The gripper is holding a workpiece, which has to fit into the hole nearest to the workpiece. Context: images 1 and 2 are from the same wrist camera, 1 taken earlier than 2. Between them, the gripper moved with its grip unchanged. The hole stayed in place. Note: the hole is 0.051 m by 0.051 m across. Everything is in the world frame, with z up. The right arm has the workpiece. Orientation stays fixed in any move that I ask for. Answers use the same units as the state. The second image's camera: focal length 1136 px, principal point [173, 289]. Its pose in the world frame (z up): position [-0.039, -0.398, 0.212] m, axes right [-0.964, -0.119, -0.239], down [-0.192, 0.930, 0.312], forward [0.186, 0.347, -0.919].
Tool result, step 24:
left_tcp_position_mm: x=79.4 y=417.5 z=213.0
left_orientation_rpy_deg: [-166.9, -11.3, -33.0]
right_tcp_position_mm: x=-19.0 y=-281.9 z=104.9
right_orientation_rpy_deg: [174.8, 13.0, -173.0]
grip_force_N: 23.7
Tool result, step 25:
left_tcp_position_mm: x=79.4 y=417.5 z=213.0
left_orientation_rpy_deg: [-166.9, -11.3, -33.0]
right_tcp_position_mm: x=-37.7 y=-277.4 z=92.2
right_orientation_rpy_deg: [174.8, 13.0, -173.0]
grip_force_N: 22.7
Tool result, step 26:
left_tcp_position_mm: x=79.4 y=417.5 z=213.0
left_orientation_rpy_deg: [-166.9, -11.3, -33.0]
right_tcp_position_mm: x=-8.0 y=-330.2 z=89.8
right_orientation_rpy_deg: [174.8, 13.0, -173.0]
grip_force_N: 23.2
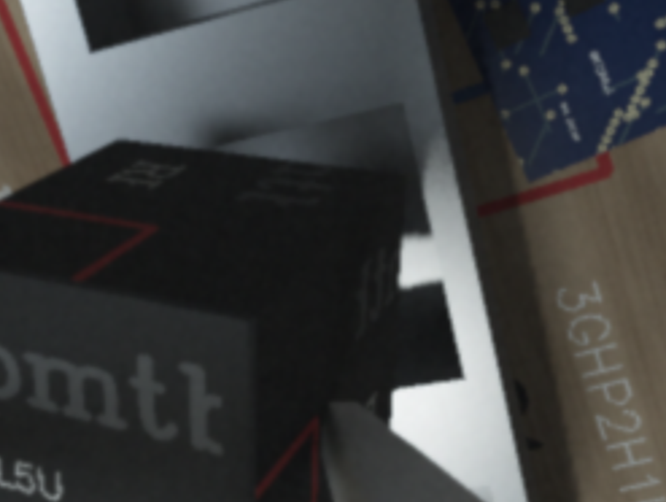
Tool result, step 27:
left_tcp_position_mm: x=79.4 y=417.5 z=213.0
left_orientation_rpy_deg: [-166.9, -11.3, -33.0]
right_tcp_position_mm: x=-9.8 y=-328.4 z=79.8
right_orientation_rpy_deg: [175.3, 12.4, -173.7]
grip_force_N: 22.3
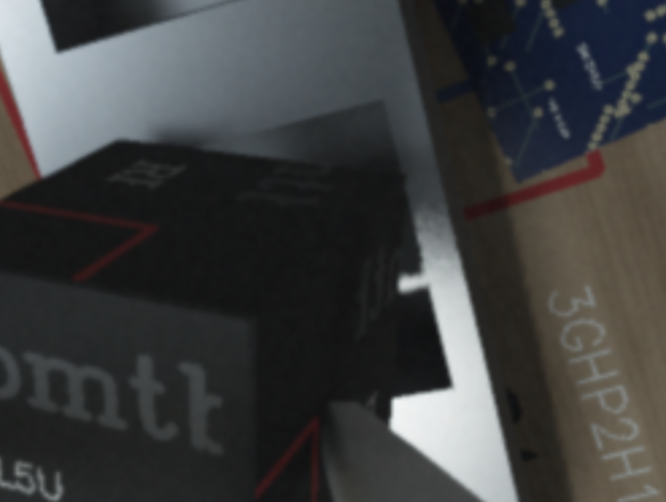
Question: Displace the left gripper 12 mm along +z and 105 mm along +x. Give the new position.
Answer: x=184.4 y=417.5 z=225.0

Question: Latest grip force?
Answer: 22.3 N

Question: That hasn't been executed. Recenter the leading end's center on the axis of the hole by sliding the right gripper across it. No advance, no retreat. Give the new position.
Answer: x=-11.1 y=-328.4 z=79.8

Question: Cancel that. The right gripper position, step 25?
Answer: x=-37.7 y=-277.4 z=92.2

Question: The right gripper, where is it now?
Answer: x=-9.8 y=-328.4 z=79.8
